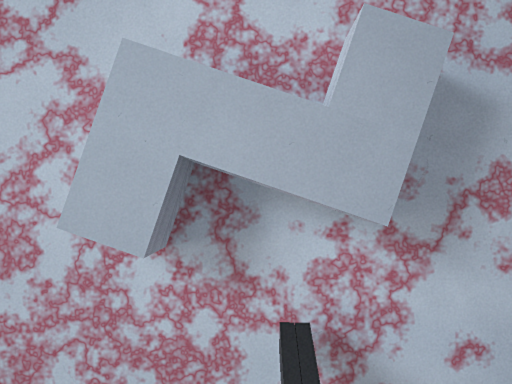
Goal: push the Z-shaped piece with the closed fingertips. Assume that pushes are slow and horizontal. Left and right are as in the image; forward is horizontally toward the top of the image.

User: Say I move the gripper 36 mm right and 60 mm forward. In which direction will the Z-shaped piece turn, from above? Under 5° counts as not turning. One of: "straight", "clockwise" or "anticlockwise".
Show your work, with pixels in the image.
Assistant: The push goes from (293, 333) to (406, 147).
In the image, it goes mostly up.
The center of mass is at (254, 137).
The push's line passes right of the center of mass.
Pushing up, right of the center of mass, turns it counterclockwise.
Answer: anticlockwise
